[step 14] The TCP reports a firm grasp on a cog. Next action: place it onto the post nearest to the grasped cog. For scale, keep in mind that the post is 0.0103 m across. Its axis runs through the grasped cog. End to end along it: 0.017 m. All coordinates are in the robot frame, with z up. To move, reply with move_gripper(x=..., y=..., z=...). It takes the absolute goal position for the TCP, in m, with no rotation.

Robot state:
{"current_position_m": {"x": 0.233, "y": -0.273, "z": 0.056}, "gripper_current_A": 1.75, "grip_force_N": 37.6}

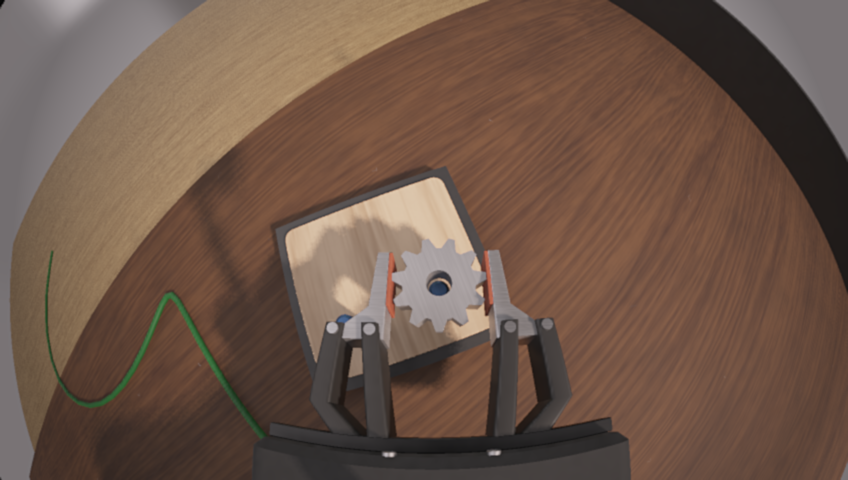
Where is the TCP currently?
{"x": 0.233, "y": -0.273, "z": 0.056}

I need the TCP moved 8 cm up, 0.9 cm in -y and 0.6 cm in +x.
move_gripper(x=0.239, y=-0.282, z=0.136)
